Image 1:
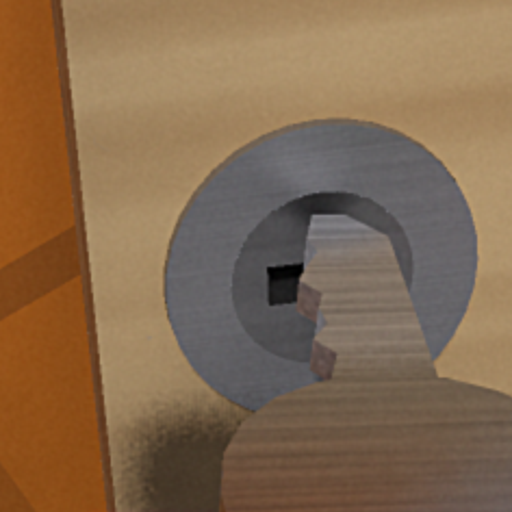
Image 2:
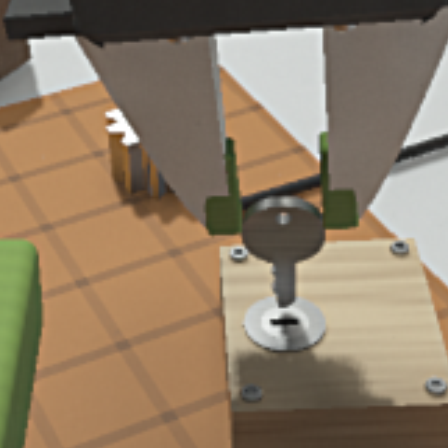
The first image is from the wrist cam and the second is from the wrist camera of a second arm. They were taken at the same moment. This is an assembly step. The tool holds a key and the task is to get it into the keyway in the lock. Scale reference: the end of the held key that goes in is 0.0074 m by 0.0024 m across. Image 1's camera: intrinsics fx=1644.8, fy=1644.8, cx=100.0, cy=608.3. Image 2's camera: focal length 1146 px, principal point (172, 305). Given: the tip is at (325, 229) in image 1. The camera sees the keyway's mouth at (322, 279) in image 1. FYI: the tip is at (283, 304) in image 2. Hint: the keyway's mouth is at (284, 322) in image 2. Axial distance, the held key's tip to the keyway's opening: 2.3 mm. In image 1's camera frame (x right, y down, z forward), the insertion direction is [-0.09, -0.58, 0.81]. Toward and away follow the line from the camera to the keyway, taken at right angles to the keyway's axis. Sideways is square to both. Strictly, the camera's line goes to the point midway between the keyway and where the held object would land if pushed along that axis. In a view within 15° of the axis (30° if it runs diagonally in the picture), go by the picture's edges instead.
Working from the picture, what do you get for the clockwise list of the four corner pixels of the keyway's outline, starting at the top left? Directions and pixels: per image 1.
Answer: (267, 267), (376, 253), (376, 292), (268, 305)

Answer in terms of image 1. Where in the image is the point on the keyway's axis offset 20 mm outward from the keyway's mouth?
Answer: (385, 411)

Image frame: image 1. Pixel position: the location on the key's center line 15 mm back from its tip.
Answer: (364, 357)

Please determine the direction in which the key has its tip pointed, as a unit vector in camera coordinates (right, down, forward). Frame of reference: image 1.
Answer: [-0.07, -0.70, 0.71]

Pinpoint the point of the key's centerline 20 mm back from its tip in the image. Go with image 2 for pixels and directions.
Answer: (283, 257)

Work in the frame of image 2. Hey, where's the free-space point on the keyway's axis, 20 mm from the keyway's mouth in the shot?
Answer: (286, 266)

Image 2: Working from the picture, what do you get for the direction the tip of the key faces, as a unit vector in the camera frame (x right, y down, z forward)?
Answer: [0.07, 0.63, 0.77]

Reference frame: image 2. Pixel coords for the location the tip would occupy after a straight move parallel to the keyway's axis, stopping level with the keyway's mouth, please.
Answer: (282, 310)

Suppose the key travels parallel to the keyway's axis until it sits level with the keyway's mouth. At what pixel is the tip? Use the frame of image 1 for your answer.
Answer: (319, 217)

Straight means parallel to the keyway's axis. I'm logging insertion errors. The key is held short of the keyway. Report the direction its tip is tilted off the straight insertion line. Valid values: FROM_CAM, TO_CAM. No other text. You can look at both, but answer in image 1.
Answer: TO_CAM

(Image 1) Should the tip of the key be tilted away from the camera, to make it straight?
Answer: Yes

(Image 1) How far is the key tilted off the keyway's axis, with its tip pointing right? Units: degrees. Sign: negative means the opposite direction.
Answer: 5.4

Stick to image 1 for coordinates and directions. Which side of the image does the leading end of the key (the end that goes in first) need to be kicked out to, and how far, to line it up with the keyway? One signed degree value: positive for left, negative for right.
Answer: 5.4°

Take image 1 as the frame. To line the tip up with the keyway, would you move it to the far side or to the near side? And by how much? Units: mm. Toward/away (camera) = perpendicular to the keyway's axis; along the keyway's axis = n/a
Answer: Far side, 4.5 mm

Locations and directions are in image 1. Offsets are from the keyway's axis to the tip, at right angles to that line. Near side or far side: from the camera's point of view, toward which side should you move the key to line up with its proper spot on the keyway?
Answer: Far side

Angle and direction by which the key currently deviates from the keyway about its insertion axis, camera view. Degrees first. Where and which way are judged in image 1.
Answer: 5.5° clockwise

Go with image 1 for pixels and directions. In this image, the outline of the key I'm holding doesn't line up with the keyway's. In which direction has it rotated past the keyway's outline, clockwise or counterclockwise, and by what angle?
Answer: Clockwise, 5.5°.

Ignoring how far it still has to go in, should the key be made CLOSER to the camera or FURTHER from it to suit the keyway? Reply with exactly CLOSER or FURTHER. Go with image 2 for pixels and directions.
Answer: CLOSER

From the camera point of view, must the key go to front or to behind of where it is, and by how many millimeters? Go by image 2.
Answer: To front, 4.8 mm

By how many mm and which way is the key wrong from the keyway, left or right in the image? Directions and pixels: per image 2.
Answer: 0.7 mm left

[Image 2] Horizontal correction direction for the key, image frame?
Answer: right
